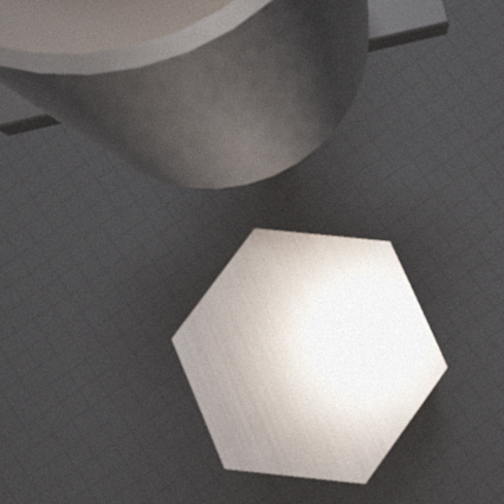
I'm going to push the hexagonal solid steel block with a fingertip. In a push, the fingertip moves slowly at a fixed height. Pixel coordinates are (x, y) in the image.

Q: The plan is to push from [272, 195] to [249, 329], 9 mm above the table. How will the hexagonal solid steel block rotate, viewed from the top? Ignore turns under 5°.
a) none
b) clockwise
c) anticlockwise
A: c

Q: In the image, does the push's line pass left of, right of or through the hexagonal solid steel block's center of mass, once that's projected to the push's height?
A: Left of it

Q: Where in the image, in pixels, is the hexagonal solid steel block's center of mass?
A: [316, 350]

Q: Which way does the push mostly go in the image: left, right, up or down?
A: down
